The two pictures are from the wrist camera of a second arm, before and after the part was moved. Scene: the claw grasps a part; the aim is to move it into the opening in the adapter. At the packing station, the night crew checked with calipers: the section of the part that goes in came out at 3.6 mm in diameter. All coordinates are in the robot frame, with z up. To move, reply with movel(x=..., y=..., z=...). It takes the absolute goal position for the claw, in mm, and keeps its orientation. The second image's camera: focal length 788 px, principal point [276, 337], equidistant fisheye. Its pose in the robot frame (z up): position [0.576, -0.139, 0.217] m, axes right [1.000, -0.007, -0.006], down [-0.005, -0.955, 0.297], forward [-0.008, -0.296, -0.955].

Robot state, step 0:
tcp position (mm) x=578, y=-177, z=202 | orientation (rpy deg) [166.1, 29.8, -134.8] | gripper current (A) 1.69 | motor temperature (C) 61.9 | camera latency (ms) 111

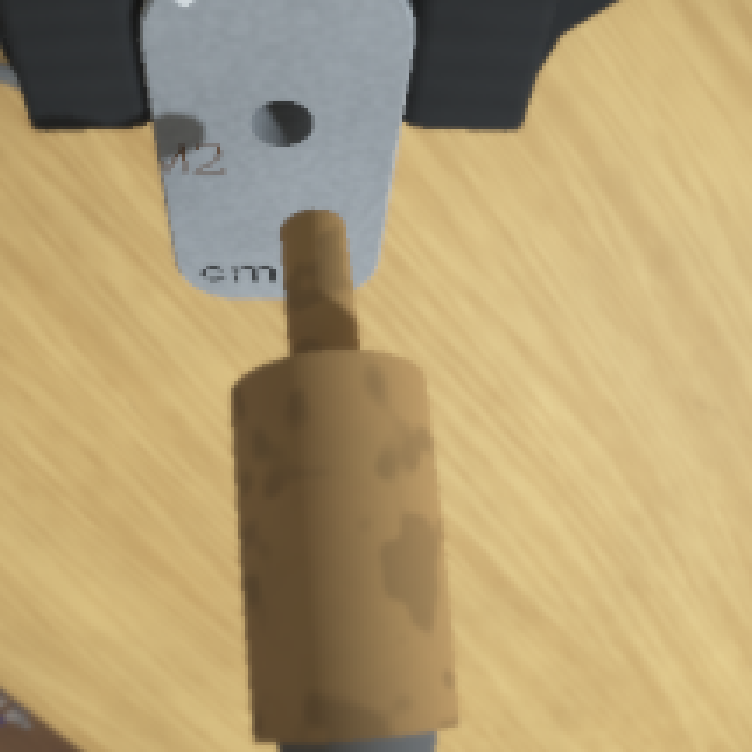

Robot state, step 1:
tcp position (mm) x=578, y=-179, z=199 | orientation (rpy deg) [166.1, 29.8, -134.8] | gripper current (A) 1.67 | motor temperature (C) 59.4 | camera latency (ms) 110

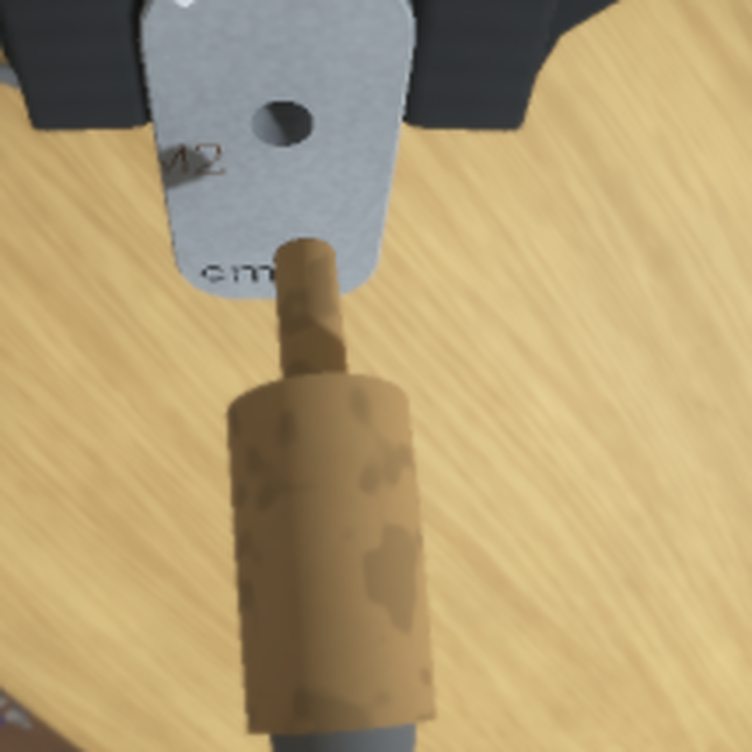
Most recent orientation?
[166.1, 29.8, -134.8]

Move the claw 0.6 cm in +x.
movel(x=584, y=-179, z=199)
